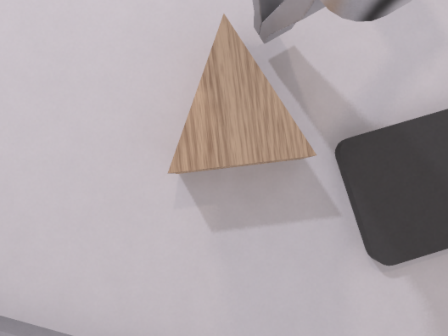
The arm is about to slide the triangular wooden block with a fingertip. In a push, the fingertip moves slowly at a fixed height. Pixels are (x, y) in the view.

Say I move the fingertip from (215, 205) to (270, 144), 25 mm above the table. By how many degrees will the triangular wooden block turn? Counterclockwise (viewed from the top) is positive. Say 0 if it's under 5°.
24
